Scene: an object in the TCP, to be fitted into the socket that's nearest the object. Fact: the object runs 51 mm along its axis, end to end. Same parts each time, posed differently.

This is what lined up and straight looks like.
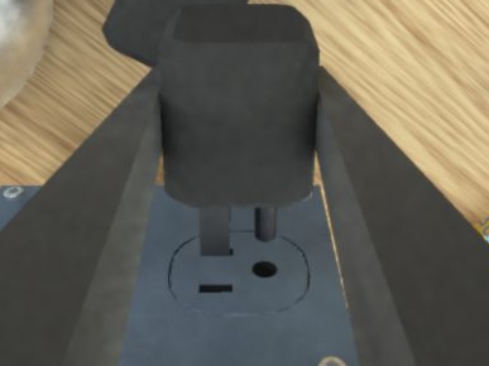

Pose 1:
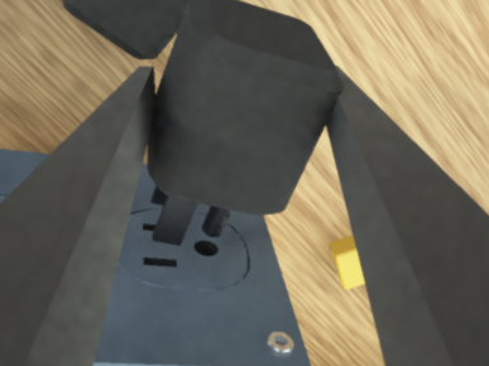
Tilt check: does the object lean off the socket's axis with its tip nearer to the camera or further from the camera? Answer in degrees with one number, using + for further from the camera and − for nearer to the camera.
3
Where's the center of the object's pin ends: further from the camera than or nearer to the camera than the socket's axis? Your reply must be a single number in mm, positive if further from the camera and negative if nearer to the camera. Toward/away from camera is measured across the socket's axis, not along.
-2.0
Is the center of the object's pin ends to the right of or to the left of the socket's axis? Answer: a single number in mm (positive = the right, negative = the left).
0.3
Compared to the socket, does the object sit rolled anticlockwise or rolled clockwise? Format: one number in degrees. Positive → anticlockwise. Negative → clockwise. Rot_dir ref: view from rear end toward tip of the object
1
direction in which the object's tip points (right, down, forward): [-0.35, 0.86, 0.37]

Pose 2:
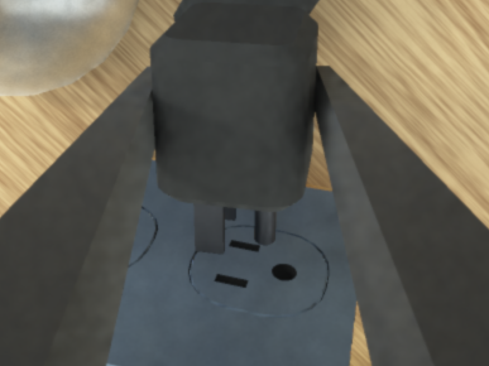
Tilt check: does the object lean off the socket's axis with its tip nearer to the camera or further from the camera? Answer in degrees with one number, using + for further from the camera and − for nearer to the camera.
-2
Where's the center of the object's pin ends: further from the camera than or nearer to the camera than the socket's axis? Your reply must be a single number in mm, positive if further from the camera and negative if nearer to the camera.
-2.1
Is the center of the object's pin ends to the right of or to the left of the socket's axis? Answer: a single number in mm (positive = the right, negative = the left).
-5.1
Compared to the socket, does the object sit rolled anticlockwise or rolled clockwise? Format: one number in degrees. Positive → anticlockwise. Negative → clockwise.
3
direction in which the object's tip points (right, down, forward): [0.00, 0.93, 0.36]

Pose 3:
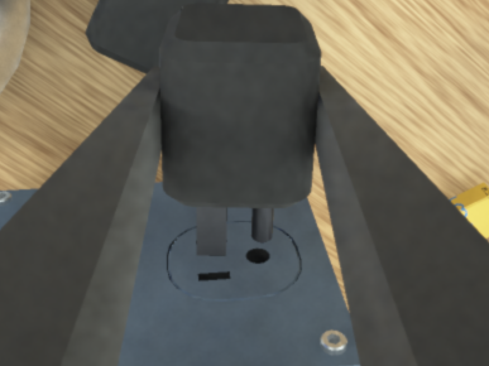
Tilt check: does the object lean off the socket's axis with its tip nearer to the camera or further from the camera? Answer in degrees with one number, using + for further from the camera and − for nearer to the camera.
0
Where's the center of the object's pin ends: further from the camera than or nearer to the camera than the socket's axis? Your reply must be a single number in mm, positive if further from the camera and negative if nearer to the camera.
-7.3
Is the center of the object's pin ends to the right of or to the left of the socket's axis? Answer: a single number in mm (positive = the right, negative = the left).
0.4
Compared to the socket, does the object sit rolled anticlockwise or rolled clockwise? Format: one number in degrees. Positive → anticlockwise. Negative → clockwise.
-6
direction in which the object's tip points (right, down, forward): [-0.02, 0.93, 0.36]
